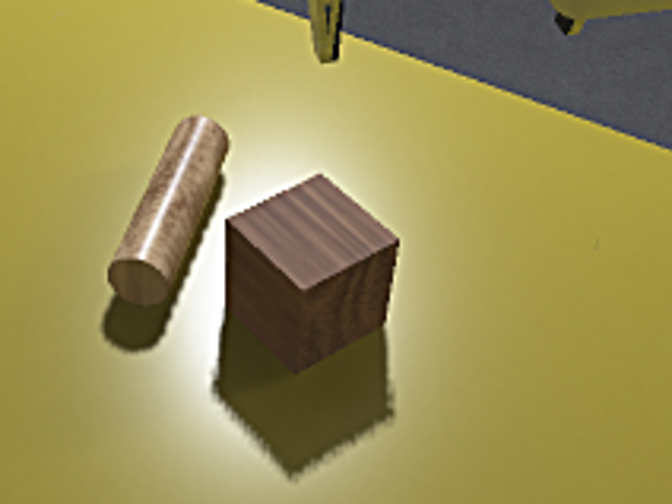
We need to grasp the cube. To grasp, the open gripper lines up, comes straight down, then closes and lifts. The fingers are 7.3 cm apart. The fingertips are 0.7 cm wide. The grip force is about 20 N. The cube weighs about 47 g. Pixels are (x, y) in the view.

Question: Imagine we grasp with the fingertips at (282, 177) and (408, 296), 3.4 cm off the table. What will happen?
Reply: It's held firmly, and lifts cleanly.
